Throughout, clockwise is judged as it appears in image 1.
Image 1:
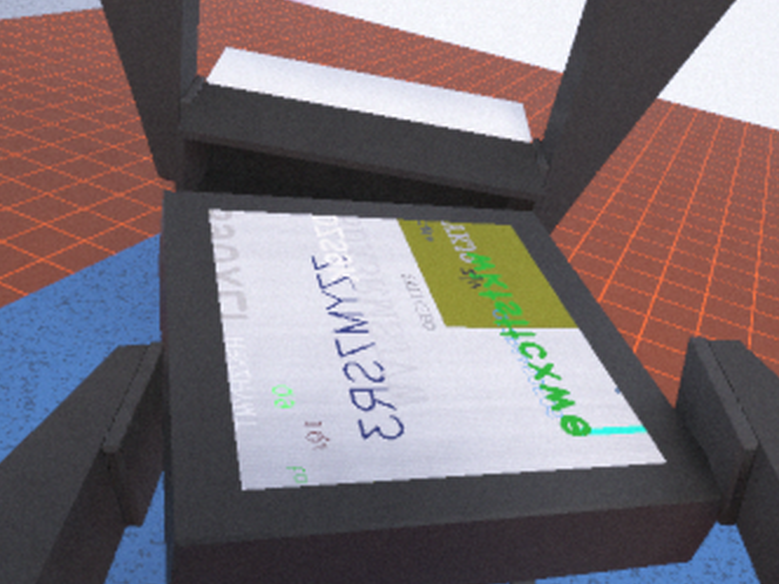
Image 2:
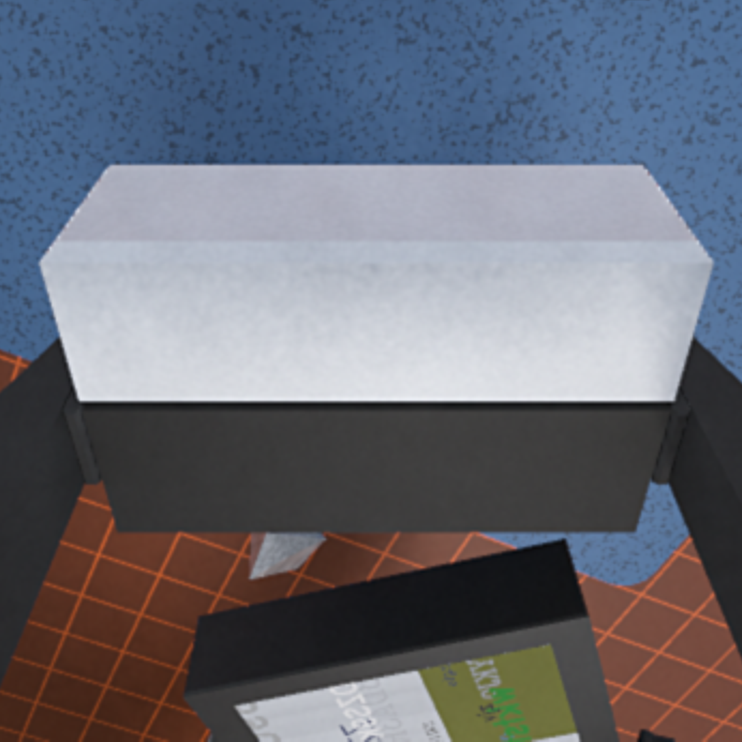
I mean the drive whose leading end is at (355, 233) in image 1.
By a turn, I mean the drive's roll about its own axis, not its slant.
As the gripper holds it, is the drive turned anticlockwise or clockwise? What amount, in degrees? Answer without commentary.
15° clockwise
